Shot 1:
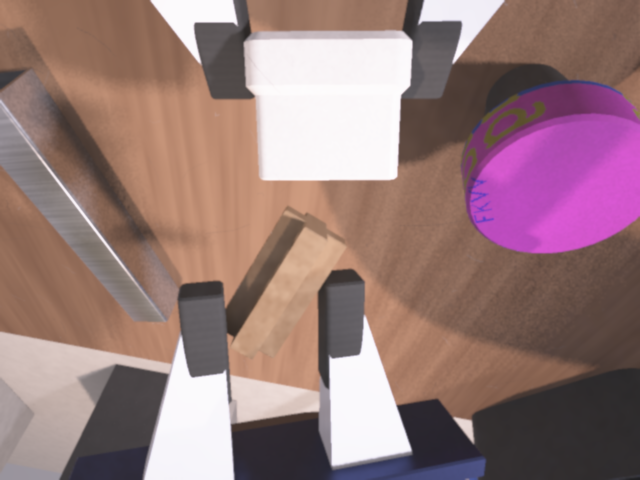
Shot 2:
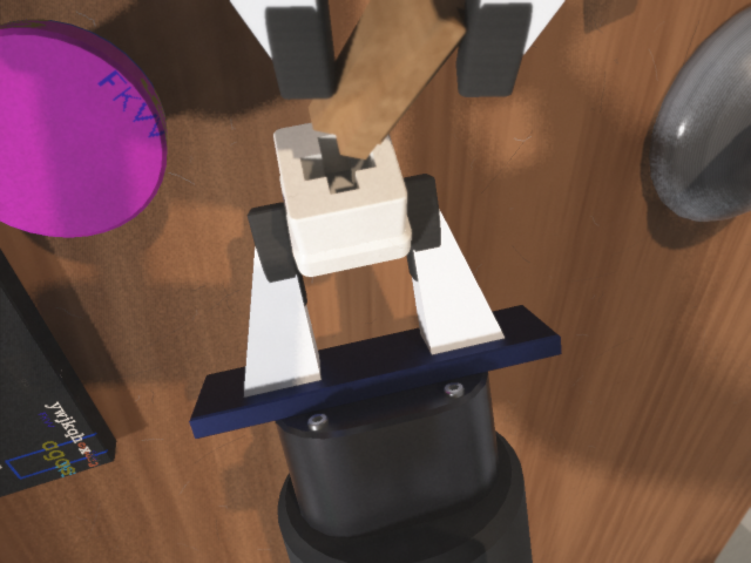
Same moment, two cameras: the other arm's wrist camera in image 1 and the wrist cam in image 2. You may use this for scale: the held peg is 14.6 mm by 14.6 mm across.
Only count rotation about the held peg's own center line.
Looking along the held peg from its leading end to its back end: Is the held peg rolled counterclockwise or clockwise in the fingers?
Clockwise
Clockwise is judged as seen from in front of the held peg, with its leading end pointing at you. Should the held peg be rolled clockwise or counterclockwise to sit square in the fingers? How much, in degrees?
15 degrees counterclockwise
